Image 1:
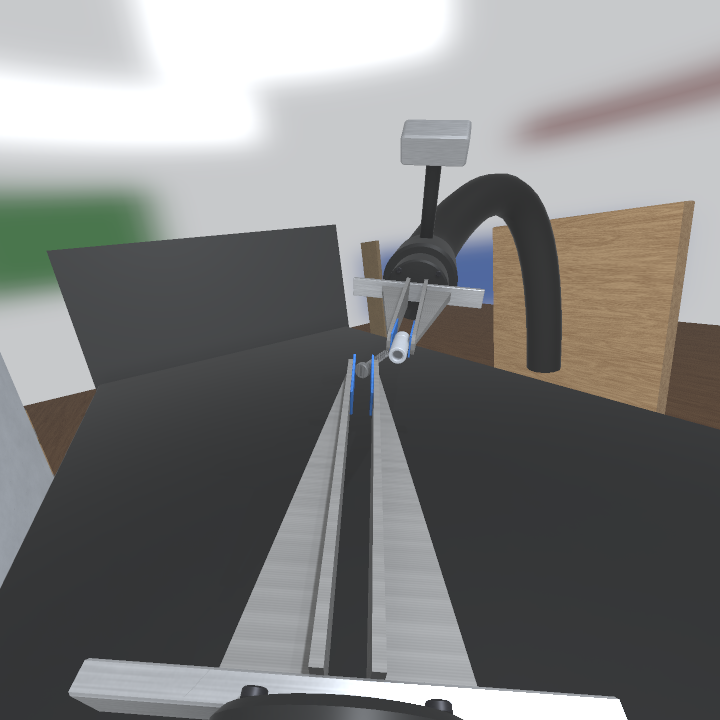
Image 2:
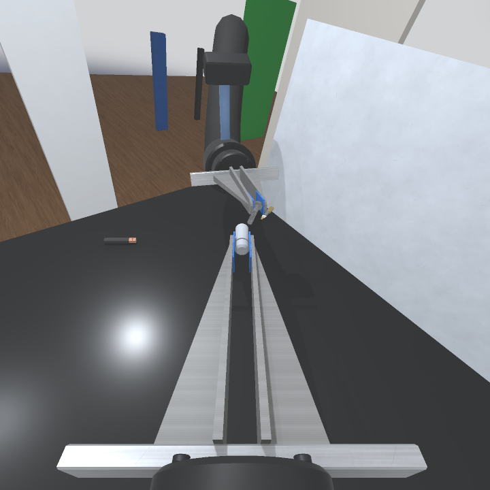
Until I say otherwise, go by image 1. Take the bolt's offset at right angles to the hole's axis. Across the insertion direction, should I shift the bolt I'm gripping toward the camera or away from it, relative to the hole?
I should shift it away from the camera.

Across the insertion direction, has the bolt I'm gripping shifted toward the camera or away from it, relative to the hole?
It has shifted toward the camera.

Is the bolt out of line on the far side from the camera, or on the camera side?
On the camera side, 1.3 mm.

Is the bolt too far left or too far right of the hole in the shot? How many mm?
Left, 6.4 mm

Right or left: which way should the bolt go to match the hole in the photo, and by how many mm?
Right, 6.4 mm

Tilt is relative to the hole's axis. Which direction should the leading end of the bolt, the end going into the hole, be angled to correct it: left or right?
left

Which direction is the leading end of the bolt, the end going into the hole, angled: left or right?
right

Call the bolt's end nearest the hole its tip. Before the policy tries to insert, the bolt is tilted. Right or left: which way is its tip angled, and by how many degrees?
Right, 18 degrees
